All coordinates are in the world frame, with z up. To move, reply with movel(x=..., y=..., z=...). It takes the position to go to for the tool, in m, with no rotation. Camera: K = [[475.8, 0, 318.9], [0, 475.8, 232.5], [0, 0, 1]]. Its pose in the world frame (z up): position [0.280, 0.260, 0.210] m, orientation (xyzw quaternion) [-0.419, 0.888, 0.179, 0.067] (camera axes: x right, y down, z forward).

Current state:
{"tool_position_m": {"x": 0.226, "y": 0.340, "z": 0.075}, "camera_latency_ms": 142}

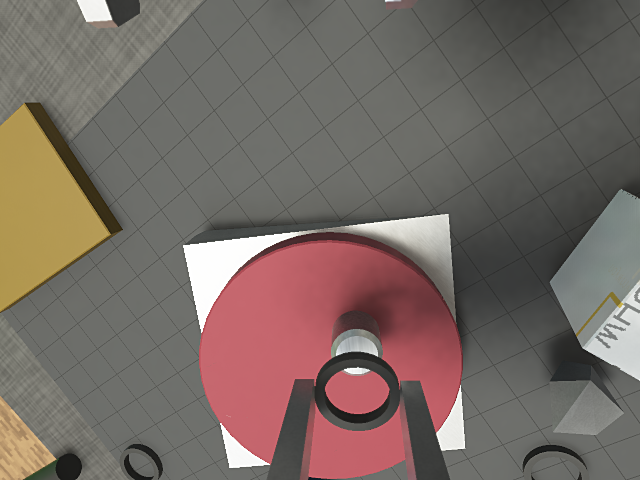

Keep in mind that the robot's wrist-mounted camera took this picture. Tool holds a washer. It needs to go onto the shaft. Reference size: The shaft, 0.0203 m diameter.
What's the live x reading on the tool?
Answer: 0.226
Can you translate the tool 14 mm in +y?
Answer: movel(x=0.226, y=0.354, z=0.075)
